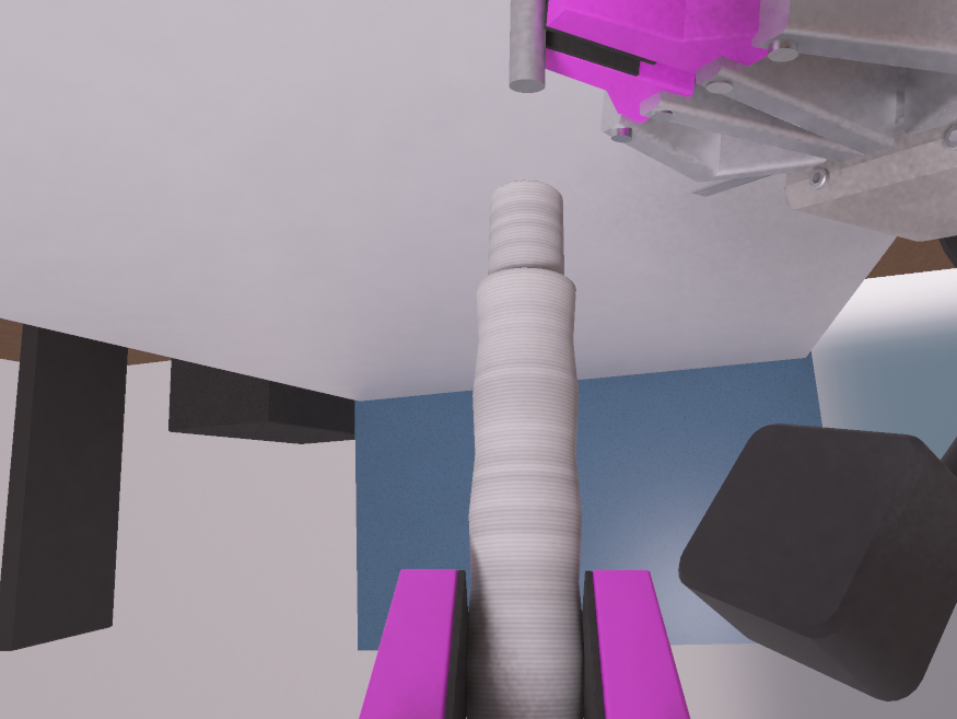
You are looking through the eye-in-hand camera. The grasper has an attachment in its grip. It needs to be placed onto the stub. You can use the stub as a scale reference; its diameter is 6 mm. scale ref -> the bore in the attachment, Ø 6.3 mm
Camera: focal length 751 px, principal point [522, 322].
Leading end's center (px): [526, 199]
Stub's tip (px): [527, 86]
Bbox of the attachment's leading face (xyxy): [490, 179, 562, 219]
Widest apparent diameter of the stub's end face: 36 px
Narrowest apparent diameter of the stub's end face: 14 px
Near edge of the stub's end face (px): [527, 79]
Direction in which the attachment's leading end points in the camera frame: [0.00, -0.92, 0.40]
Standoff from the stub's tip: 20 mm
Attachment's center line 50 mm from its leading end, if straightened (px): [520, 524]
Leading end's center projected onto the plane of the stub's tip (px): [528, 75]
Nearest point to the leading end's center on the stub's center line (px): [524, 206]
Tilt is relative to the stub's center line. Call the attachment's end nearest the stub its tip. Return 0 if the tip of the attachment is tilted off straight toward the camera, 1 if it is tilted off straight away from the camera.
1
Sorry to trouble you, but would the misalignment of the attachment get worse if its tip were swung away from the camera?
Yes
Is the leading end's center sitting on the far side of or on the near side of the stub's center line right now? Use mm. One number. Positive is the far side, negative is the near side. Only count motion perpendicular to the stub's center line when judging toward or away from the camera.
-5
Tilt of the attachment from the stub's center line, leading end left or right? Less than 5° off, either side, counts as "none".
none
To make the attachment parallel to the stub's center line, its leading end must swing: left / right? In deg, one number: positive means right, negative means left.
0.7
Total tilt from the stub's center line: 19.3°
